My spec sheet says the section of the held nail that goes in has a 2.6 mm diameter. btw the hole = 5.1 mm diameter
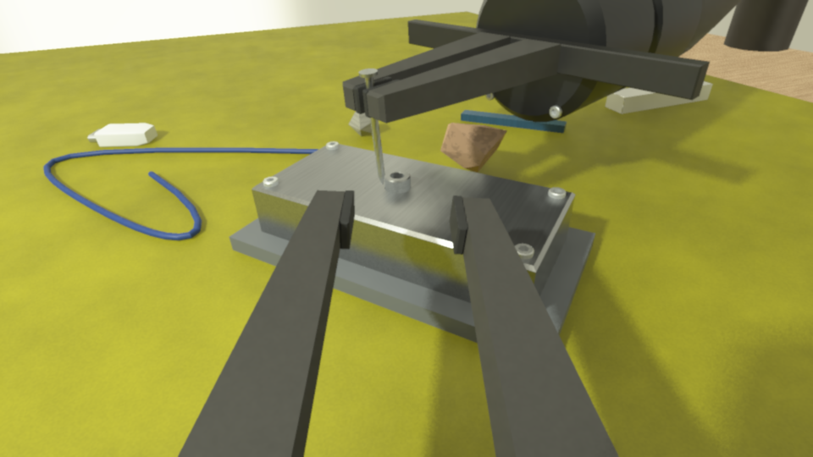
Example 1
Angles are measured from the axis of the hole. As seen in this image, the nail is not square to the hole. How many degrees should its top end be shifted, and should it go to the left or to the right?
3.2 degrees, to the right

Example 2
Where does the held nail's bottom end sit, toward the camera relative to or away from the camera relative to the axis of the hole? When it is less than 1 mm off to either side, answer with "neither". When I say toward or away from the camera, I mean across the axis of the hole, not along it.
Toward

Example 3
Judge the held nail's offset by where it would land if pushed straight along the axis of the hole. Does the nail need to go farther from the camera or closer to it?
Farther from the camera, by 10 mm.

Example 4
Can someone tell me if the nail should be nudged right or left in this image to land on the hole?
It should be nudged right.

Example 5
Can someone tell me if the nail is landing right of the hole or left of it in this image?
It's landing left of it.
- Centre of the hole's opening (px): [397, 175]
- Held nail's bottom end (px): [382, 184]
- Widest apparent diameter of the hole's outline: 14 px
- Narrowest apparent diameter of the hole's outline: 6 px
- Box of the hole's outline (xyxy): [390, 172, 404, 178]
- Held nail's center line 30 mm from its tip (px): [372, 101]
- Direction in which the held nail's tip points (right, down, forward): [0.09, 0.81, 0.58]
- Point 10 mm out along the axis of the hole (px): [396, 150]
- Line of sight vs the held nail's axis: 60.2°
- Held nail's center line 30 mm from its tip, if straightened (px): [377, 100]
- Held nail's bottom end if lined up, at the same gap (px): [397, 172]
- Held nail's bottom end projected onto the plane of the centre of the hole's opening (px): [382, 188]
